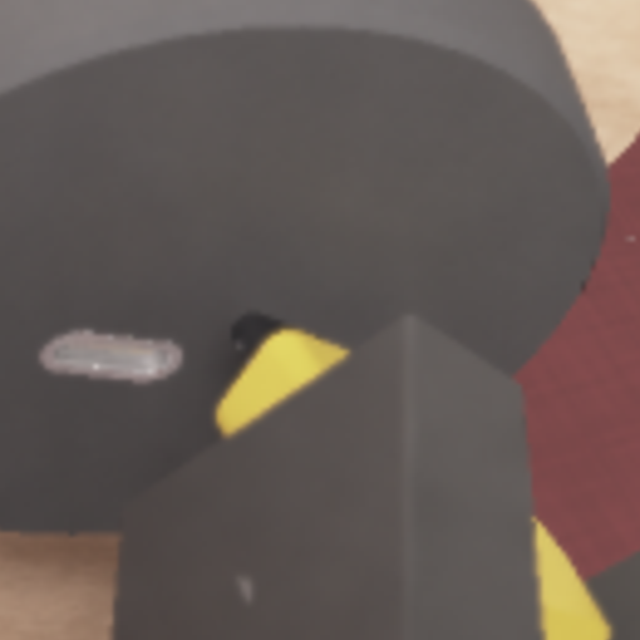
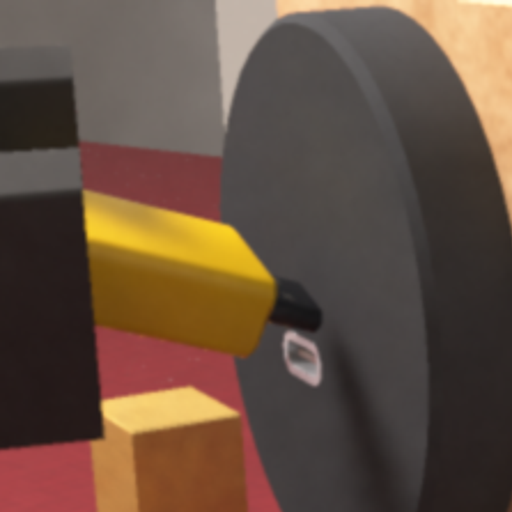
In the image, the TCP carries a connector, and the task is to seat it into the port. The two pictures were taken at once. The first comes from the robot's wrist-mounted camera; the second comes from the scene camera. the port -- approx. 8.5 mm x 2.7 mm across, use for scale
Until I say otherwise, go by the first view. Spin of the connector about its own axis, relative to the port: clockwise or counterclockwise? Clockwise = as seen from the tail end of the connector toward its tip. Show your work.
Across its tip, its midline runs from [267, 352] to [289, 323]
Matched to the port, that would run from [271, 353] to [285, 322]
So it's rolled about 15° clockwise
Answer: clockwise
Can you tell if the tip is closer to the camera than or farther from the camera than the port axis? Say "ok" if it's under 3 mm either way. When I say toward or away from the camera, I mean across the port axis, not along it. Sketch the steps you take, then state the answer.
The first view: tip at [278, 338], port at [112, 356]
The second view: tip at [307, 307], port at [302, 358]
Let g be the gap along the axis, d the offset away from the first view's camera, and s the offset to the right in the first view
s ≈ 10.9 mm
In the first view it looks 1.2 mm out along the axis: 0.83 g + 0.55 d - 0.02 s = 1.2
In the second view it looks -4.7 mm across the axis (down is positive): 0.93 d - 0.37 s = -4.7
Solving: g = 2.2 mm, d = -0.7 mm
Answer: ok
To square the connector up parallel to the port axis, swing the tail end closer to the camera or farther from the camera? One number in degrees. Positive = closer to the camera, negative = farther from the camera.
-14
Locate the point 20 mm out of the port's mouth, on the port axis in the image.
[173, 621]
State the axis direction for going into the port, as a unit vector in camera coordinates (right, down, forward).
[-0.27, -0.84, 0.46]
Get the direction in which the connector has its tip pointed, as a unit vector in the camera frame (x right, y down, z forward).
[-0.48, -0.62, 0.62]
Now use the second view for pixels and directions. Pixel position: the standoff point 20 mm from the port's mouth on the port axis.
[110, 385]
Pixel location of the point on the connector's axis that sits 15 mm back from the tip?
[164, 274]
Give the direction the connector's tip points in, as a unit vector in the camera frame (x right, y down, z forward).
[0.86, 0.15, 0.49]
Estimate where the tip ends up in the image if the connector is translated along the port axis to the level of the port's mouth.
[329, 304]
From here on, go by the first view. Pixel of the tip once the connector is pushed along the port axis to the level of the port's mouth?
[270, 310]
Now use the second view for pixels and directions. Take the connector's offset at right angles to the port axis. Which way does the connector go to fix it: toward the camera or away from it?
Away from the camera, 9.8 mm.
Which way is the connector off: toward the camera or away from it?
Toward the camera, 9.8 mm.
